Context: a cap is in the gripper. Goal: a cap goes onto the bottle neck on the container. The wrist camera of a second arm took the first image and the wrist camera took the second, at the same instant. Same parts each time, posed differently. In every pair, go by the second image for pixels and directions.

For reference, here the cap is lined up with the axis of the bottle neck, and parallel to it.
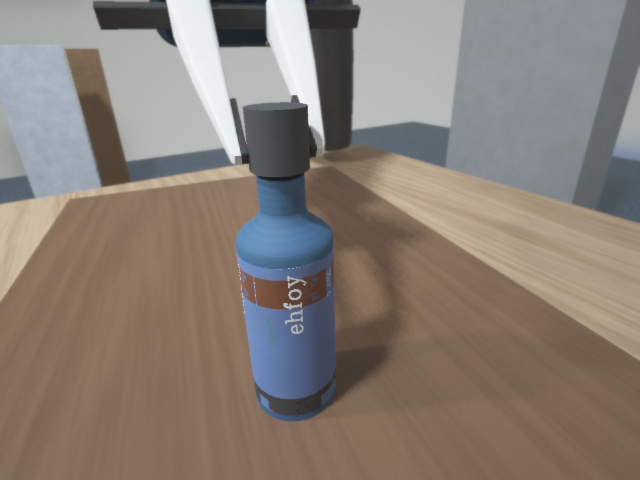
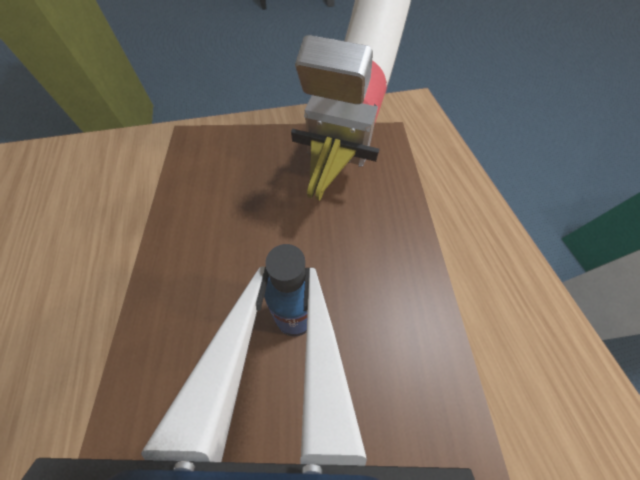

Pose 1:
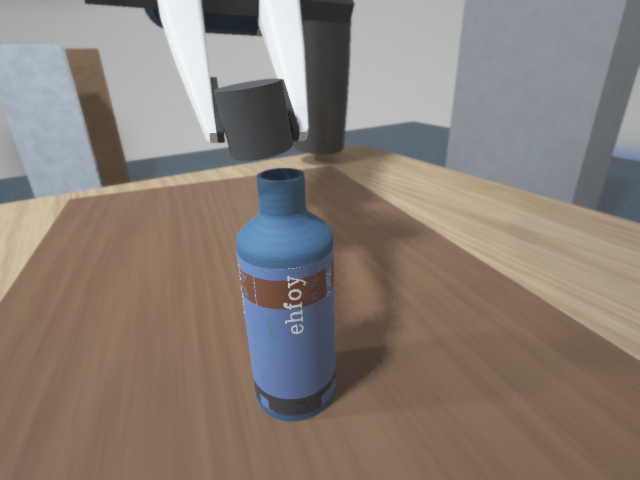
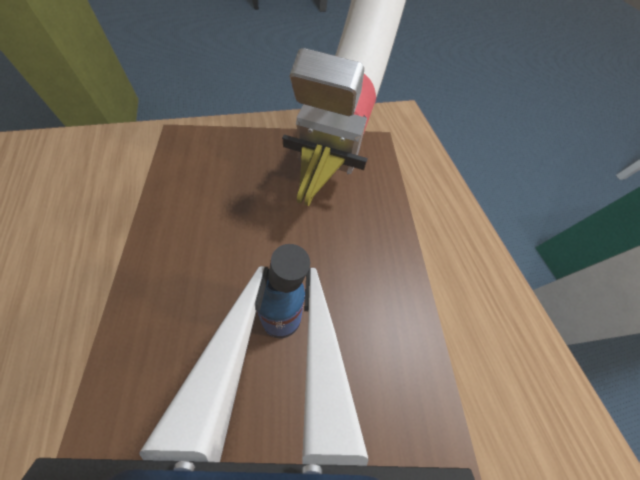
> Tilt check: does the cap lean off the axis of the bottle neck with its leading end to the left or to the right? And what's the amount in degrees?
Left, 7.6°
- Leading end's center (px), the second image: [286, 275]
